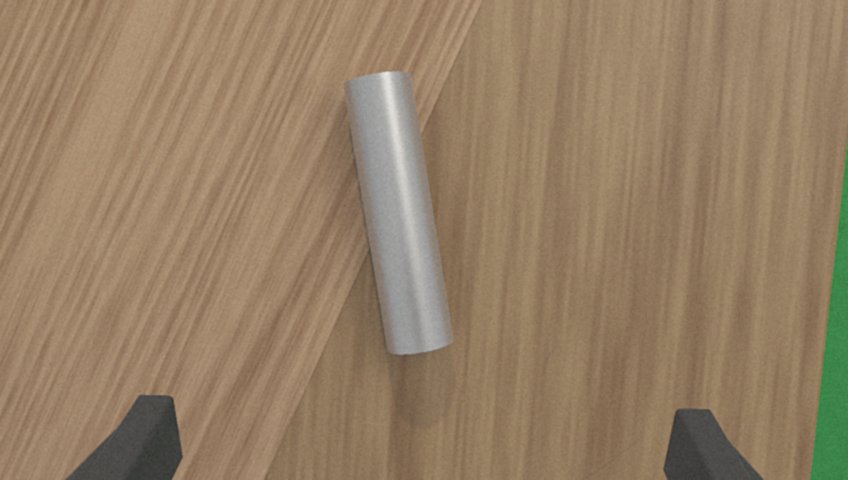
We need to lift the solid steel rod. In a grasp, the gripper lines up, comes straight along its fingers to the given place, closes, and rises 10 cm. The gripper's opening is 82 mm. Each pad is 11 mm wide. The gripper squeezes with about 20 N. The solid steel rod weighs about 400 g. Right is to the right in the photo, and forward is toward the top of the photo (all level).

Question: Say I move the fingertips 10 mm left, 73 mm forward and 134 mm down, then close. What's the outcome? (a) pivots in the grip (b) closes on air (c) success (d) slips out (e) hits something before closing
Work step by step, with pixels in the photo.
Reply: Open fingertips: (285, 99) and (513, 105)
Their height above the table: 22 mm
Way in: clear.
The fingers overlap it by 5 mm from their tips.
They meet a corner or a slope.
That's too steep for friction to hold.
Answer: d

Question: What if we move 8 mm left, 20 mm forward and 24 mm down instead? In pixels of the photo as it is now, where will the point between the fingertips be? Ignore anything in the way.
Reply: (385, 294)
